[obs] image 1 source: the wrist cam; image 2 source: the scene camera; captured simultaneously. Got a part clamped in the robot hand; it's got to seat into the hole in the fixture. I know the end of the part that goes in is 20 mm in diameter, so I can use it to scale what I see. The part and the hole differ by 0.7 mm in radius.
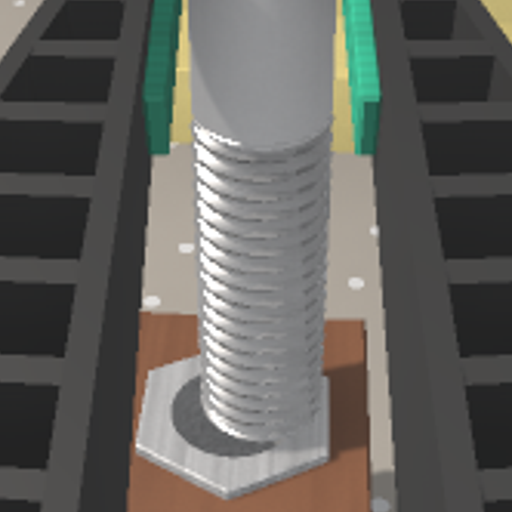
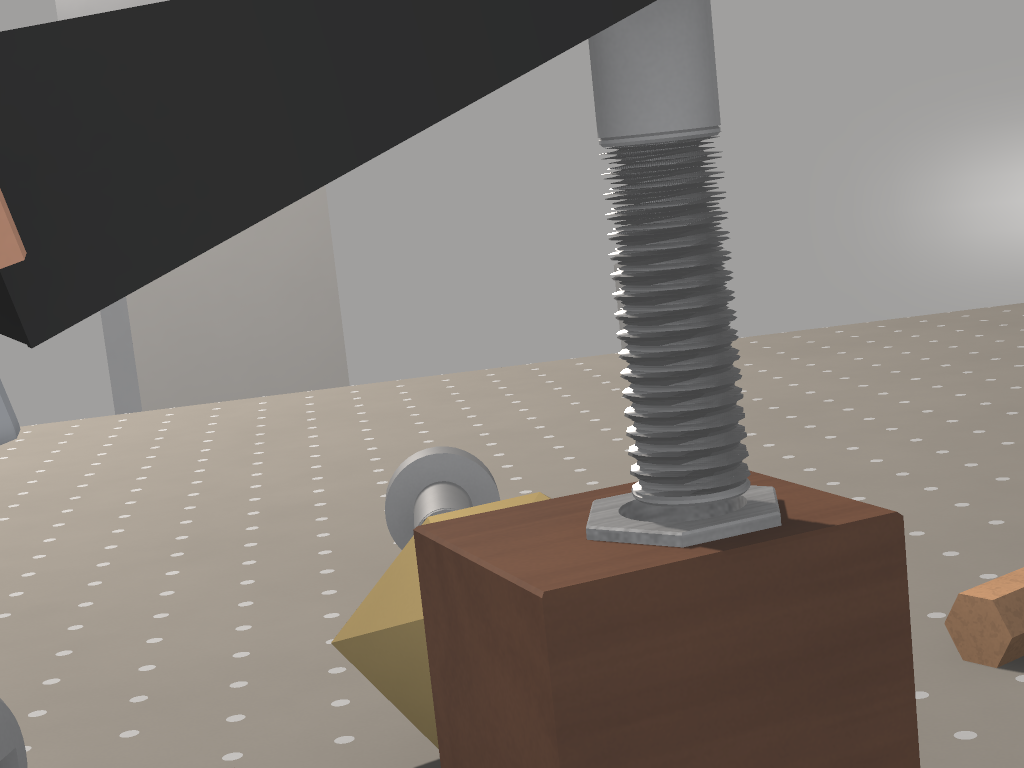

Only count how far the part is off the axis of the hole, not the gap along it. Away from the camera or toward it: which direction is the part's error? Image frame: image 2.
Toward the camera.
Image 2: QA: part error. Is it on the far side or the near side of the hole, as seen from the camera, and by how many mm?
Near side, 4.2 mm
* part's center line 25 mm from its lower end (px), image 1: (261, 291)
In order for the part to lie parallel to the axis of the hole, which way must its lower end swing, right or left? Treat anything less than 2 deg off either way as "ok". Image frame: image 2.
ok
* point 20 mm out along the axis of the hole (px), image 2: (671, 387)
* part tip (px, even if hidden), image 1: (261, 401)
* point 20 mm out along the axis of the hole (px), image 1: (232, 325)
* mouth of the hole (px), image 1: (234, 410)
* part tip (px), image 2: (691, 492)
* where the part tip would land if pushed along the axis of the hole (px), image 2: (693, 510)
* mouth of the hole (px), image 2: (682, 505)
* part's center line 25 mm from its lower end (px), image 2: (677, 341)
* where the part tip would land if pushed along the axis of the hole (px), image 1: (261, 413)
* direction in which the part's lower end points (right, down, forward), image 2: [0.11, 0.98, 0.16]
